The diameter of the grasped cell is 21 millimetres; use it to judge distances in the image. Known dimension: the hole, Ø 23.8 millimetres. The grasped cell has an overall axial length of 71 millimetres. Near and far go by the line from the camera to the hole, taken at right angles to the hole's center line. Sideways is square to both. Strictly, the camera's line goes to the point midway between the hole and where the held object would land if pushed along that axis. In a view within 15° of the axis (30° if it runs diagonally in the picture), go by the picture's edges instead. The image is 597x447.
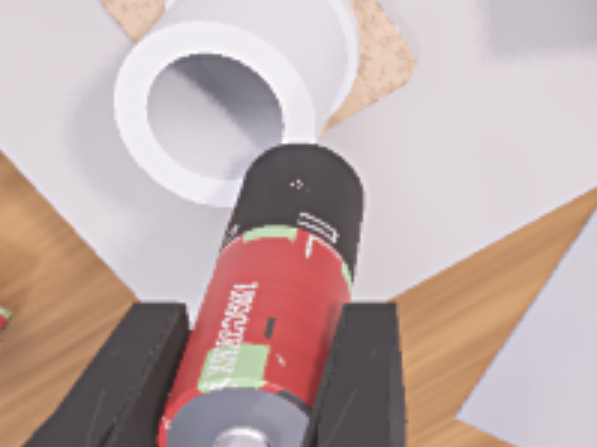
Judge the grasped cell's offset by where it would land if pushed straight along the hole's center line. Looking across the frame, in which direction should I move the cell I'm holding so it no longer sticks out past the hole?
To the left.

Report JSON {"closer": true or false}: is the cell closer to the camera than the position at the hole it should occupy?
{"closer": false}

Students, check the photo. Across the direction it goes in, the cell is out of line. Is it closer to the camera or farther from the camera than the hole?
Farther

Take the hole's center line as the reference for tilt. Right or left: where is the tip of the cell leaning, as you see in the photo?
left

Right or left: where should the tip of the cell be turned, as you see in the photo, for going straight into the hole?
right
